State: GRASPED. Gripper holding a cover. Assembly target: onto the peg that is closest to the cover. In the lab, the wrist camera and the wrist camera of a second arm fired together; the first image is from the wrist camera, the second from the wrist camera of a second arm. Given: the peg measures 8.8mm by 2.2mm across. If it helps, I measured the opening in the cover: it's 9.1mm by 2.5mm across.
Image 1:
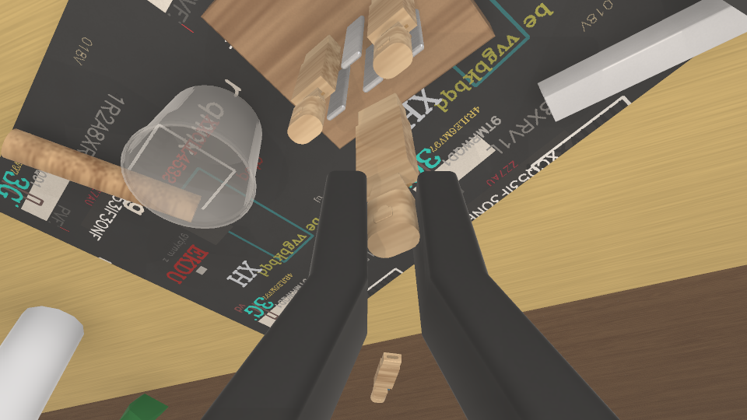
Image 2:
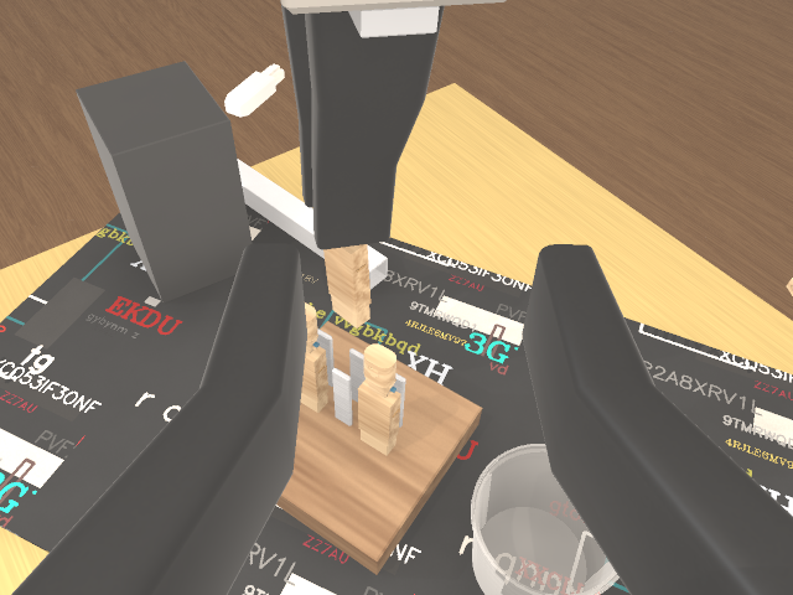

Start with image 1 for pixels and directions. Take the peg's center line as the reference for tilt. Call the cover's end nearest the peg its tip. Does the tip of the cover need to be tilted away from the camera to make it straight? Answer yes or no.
no
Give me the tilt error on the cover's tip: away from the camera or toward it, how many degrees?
Away from the camera, 2°
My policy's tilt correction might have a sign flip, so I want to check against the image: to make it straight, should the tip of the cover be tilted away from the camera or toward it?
The tip should be tilted toward the camera.
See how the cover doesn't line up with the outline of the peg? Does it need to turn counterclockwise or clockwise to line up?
counterclockwise
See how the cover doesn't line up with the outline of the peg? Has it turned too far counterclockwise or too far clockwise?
clockwise
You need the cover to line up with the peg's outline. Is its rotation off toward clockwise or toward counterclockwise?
It's off toward clockwise.
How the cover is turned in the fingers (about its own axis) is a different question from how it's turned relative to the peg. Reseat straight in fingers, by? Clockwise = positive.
+30°
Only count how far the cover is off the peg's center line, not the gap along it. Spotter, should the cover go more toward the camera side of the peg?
No
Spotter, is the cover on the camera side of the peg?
Yes
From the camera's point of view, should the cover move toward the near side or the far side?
Toward the far side.
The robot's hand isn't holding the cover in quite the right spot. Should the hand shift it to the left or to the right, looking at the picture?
It should shift it to the left.
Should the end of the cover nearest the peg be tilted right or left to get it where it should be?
right
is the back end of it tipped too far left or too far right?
right
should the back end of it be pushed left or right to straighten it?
left
